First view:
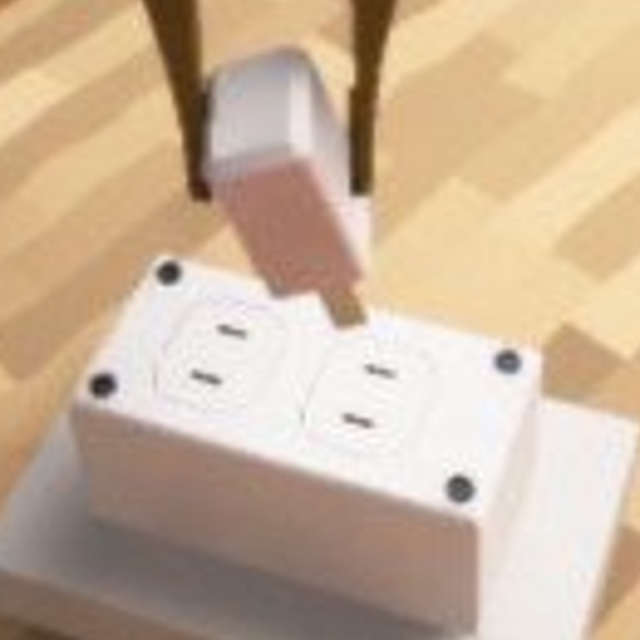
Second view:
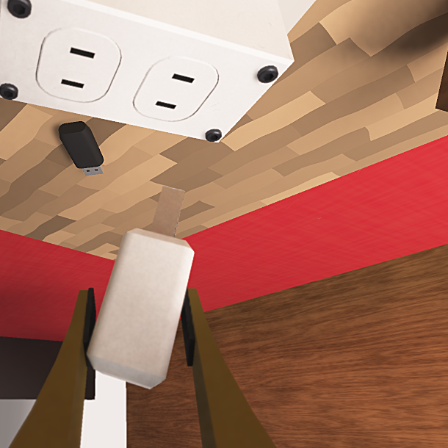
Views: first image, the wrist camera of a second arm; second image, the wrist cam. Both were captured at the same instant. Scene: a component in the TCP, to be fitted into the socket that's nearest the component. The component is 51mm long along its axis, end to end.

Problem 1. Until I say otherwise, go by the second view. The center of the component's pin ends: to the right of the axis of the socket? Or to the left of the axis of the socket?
Left

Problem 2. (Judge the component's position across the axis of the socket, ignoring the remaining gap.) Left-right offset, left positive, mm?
3 mm

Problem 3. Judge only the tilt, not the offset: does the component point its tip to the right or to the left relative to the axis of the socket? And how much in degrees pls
17.0° right

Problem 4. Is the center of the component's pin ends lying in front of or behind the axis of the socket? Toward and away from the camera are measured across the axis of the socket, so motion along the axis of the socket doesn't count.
Behind

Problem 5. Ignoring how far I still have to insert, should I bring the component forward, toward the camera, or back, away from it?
I should bring it forward.

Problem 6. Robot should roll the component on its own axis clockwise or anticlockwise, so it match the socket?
clockwise

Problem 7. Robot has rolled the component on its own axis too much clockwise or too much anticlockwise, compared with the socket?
anticlockwise

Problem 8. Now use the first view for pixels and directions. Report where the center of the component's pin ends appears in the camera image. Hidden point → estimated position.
(352, 299)

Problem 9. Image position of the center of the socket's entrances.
(369, 395)

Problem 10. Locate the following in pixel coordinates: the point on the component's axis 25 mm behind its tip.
(305, 206)

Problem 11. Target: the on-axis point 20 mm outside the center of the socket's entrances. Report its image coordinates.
(366, 325)

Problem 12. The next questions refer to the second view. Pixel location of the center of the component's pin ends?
(172, 198)

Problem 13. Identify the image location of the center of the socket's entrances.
(174, 92)

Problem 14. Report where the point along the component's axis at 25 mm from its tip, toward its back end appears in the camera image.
(150, 279)

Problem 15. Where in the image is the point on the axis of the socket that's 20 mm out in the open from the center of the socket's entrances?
(178, 144)

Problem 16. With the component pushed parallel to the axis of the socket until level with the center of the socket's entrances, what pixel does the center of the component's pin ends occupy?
(165, 106)

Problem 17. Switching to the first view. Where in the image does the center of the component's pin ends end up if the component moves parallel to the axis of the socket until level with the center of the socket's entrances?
(357, 424)
